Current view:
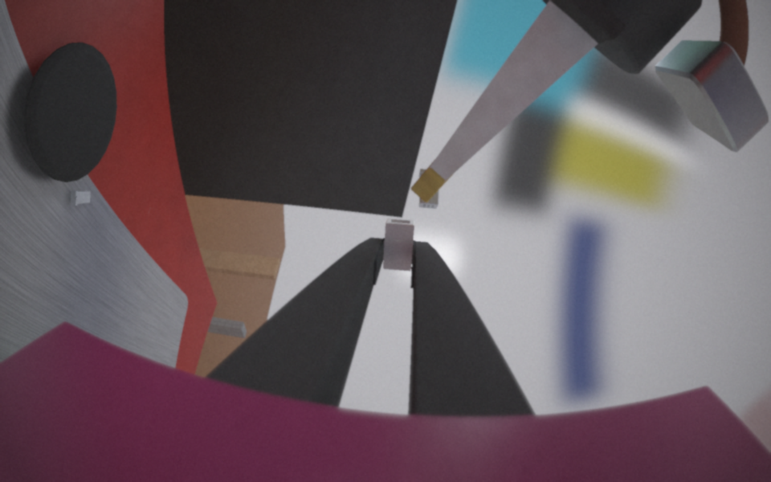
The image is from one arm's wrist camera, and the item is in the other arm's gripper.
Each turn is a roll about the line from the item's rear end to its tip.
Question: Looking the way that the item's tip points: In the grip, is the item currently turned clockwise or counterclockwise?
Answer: counterclockwise
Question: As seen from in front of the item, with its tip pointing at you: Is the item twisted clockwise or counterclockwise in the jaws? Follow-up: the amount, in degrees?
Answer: clockwise, 31.9°
